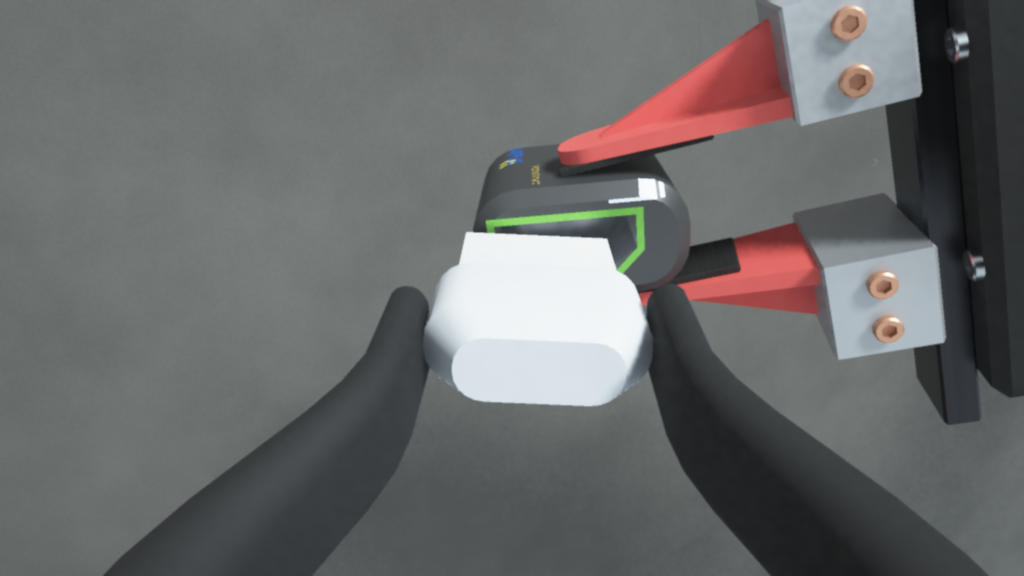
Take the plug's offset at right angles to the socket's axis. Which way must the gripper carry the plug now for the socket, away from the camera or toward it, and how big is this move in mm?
Toward the camera, 1.1 mm.
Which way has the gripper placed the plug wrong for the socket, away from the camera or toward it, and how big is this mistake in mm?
Away from the camera, 1.1 mm.
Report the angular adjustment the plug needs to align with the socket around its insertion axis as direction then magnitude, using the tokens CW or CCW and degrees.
CCW 8.3
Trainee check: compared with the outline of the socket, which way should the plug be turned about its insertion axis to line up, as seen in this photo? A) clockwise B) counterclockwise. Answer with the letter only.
B
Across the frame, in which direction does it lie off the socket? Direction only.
left
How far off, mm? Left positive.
5.4 mm
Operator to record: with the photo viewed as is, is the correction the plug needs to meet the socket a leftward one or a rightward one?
Rightward
